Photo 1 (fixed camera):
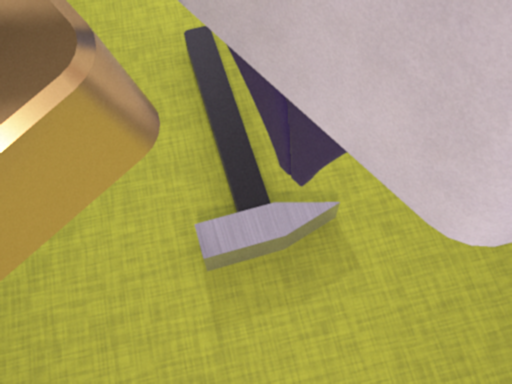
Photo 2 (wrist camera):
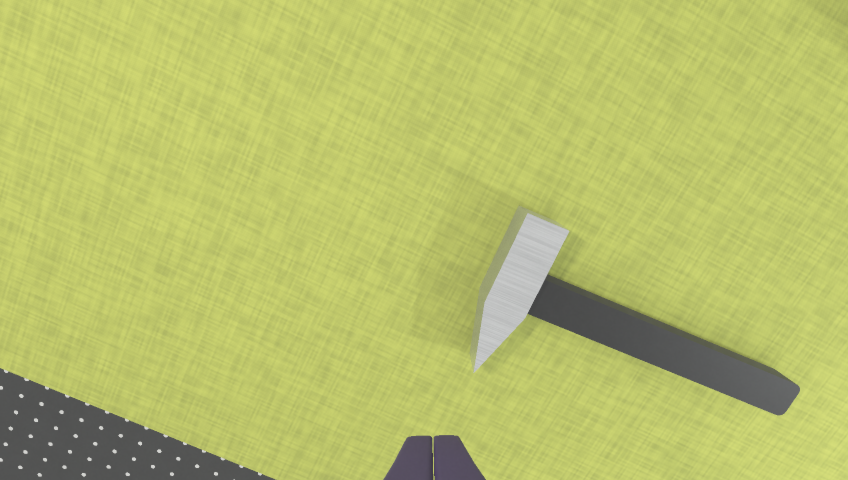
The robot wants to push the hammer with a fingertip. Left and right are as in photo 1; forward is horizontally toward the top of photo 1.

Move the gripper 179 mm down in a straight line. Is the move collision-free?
Yes.
